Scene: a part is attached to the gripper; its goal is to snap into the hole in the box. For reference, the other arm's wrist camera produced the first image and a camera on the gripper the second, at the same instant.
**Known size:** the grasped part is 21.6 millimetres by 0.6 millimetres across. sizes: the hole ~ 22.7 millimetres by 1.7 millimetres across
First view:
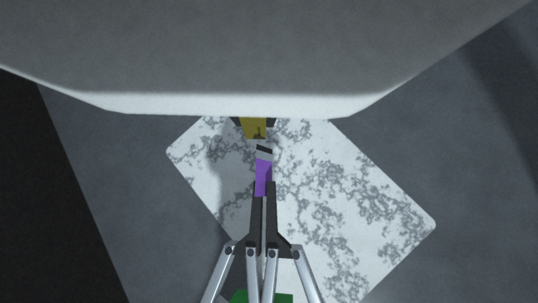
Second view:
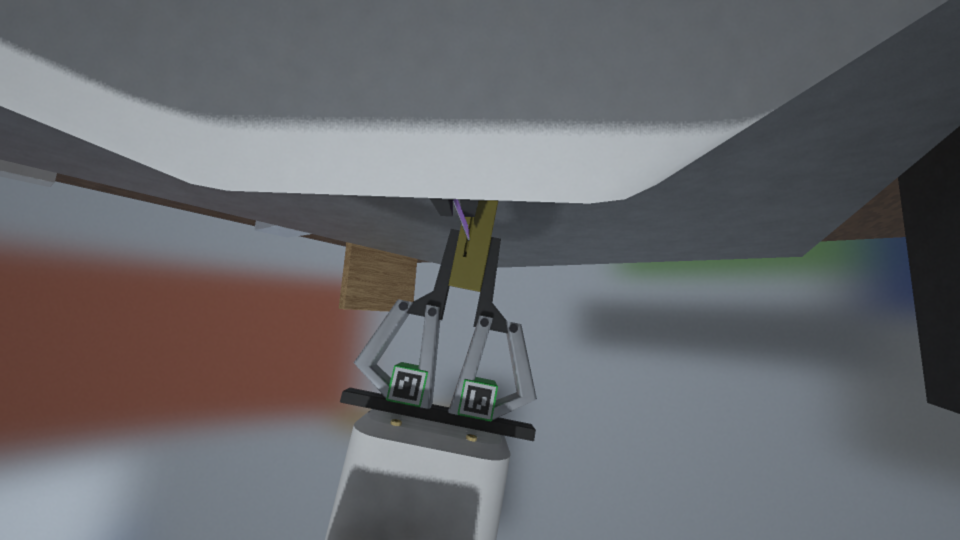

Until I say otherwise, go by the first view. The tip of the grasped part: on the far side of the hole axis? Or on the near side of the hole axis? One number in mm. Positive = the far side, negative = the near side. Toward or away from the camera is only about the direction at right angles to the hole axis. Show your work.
Leading end at x=264, y=146, hole at x=258, y=131
Gap along the axis ≈ 10.5 mm
Pushed straight in, it lands at x=265, y=133
Its miss has a component of 1.7 px to the far side
Scale that way ≈ 0.39 px/mm
Offset = 1.7 / 0.39 = 4.4 mm
Final answer: 4.4

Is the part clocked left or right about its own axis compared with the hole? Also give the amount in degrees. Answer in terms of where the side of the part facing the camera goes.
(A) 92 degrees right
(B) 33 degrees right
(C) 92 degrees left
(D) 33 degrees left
D

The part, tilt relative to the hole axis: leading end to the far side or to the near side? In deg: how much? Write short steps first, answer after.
If it were straight, the part would be seen about 77° from end-on
It's seen about 77° from end-on
Its back end leans 77 - 77 = 0°
Final answer: 0 degrees

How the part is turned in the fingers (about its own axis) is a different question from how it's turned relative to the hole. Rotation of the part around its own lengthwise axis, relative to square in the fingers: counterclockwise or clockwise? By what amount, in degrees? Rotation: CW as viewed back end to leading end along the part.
23 degrees counterclockwise

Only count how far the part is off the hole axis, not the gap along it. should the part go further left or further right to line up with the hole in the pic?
further left

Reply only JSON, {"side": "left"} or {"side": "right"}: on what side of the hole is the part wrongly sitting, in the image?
{"side": "right"}

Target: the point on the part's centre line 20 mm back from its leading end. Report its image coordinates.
x=264, y=173

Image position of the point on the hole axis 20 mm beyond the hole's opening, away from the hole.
x=258, y=158

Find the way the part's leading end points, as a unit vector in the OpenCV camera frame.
[0.02, -0.98, 0.21]

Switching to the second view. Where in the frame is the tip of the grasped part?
x=461, y=221

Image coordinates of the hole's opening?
x=468, y=235

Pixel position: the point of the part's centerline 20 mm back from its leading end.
x=459, y=211

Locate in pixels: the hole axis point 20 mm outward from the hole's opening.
x=468, y=227

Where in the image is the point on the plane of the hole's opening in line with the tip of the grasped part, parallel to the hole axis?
x=461, y=225
